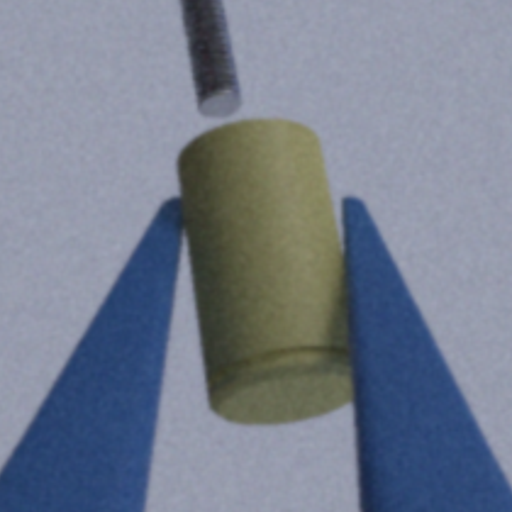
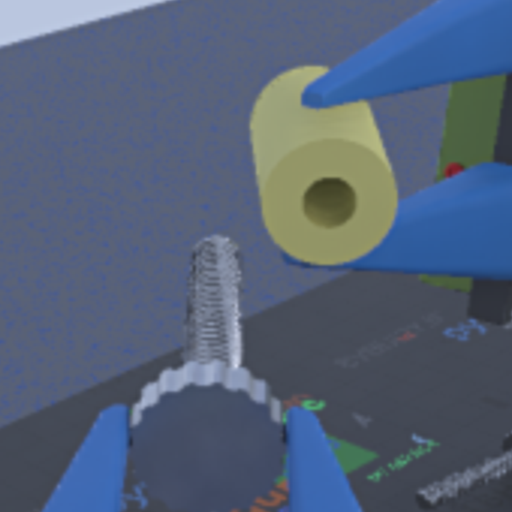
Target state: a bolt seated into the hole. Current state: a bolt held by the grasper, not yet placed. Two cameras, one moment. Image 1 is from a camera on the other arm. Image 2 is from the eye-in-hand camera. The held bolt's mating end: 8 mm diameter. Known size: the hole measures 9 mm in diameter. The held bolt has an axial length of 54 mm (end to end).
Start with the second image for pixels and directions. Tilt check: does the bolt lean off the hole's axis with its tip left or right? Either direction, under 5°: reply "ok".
ok

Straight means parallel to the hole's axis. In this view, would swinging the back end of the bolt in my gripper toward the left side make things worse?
Yes

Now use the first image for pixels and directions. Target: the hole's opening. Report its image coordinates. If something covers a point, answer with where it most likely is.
(248, 156)

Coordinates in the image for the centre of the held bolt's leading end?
(220, 106)

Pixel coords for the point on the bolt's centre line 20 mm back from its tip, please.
(203, 15)

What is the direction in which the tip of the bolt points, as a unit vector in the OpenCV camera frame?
[0.18, 0.83, -0.53]

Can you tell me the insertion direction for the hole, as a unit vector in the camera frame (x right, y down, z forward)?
[0.16, 0.86, -0.49]

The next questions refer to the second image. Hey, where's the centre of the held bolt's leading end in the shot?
(216, 259)

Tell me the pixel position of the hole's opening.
(329, 202)

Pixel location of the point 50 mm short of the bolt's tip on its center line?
(208, 434)

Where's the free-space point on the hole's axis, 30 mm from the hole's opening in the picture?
(348, 282)

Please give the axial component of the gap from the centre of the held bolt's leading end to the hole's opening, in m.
0.021 m

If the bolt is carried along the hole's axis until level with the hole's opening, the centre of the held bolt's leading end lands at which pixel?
(213, 205)

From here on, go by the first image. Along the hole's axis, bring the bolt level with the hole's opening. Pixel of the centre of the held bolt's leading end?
(237, 214)
